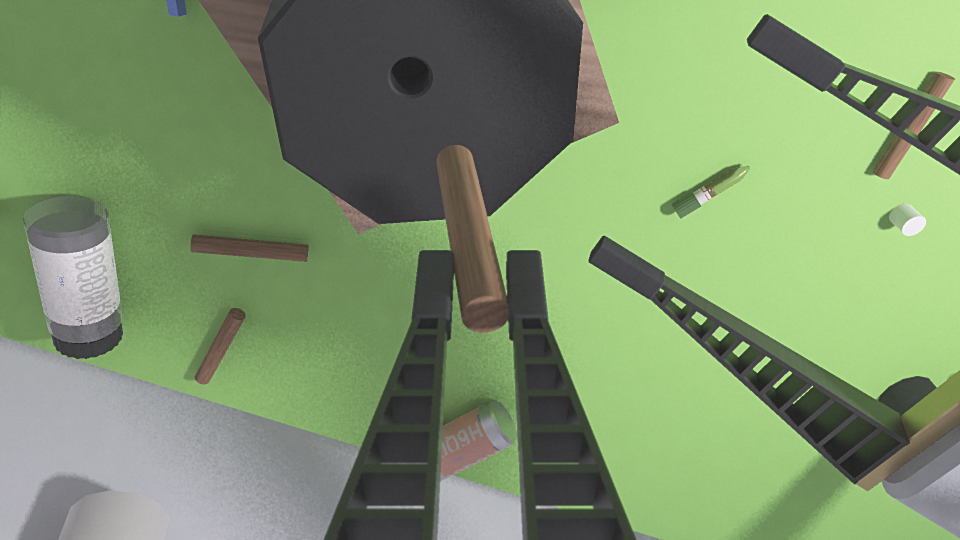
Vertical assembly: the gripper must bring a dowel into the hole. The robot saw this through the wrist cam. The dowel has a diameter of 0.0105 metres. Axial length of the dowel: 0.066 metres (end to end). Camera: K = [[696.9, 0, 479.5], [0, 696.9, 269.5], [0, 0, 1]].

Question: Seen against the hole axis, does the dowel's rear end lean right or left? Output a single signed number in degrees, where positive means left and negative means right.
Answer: -1
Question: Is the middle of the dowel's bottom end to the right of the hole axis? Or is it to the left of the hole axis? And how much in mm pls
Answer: 10.1 mm right
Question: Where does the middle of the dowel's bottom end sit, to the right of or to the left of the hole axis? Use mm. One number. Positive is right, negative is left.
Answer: 10.1
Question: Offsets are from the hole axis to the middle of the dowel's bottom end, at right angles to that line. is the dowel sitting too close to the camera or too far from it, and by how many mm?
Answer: too far from the camera, 5.8 mm
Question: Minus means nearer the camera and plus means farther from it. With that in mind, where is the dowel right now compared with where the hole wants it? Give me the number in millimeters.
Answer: +5.8 mm
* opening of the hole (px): (410, 77)
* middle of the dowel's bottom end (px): (454, 161)
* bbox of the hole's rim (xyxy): [390, 58, 430, 96]
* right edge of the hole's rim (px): (430, 75)
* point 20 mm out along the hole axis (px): (412, 103)
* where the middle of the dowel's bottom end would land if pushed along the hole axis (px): (442, 90)
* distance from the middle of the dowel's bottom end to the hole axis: 11.7 mm
